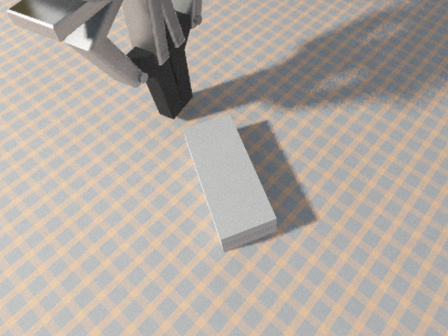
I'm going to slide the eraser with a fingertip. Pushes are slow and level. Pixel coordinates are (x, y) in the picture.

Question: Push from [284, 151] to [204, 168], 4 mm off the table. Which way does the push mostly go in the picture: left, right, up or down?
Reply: left

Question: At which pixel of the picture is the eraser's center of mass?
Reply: [227, 177]

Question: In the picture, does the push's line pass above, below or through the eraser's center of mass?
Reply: Above it

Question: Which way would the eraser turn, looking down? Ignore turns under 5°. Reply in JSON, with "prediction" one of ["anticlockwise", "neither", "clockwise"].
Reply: {"prediction": "anticlockwise"}
